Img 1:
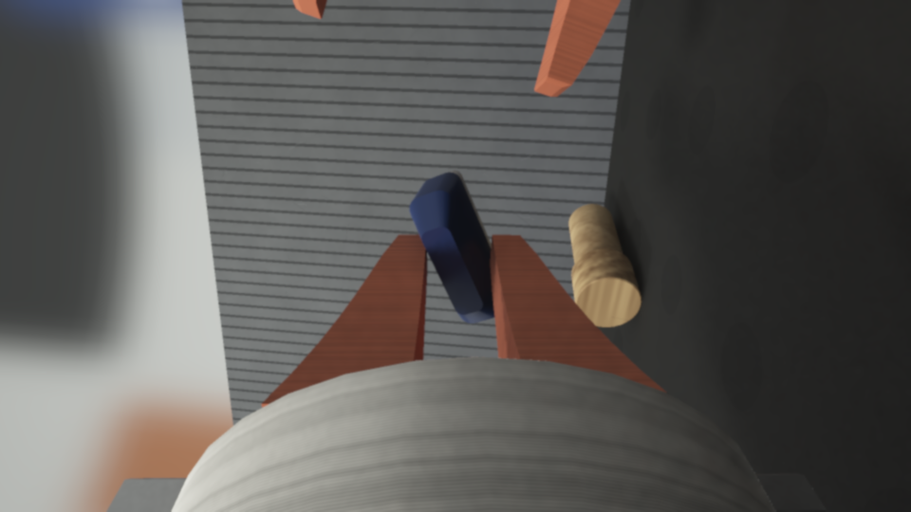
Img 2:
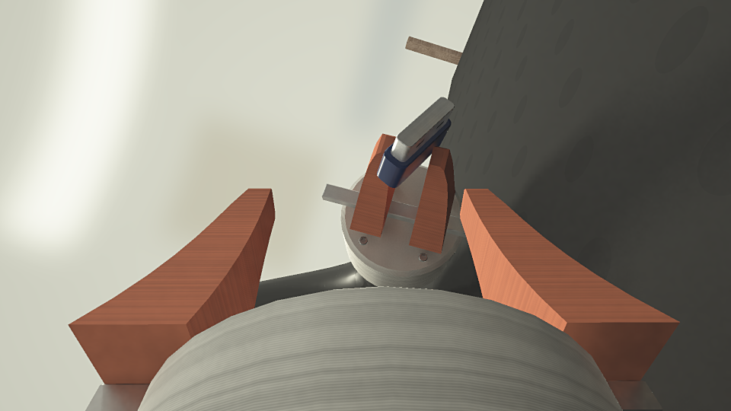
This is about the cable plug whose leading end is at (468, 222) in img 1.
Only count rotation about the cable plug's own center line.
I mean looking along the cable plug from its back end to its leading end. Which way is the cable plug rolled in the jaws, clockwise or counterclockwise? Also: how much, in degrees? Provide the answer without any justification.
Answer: counterclockwise, 24 degrees
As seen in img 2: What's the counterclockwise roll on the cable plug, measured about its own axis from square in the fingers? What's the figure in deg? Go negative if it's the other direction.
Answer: -24
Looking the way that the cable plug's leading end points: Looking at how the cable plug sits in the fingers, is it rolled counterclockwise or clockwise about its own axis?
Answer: counterclockwise
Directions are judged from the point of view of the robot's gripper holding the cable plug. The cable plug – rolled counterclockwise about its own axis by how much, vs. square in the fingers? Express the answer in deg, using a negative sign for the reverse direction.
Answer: 24
